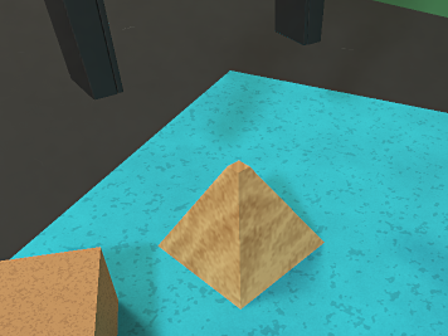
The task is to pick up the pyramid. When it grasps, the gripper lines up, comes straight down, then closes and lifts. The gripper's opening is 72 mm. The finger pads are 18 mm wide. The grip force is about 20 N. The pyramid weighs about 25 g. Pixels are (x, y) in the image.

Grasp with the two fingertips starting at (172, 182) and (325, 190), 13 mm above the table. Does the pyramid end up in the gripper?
No
